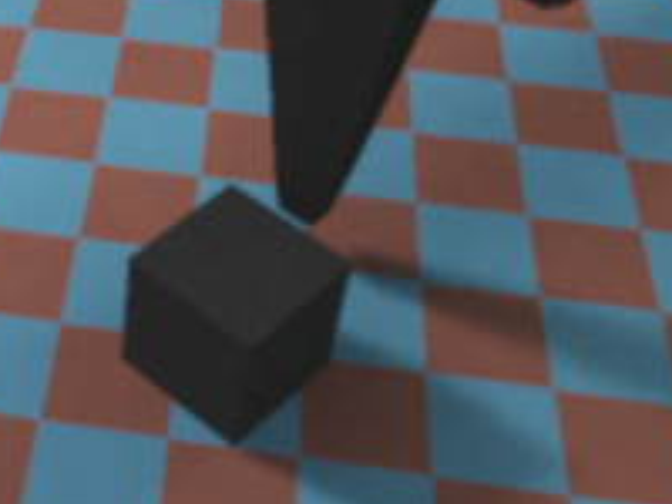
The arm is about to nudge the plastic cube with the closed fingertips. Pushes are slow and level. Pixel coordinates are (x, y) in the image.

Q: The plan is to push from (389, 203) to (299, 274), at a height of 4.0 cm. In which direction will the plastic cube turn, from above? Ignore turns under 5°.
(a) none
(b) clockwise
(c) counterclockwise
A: b
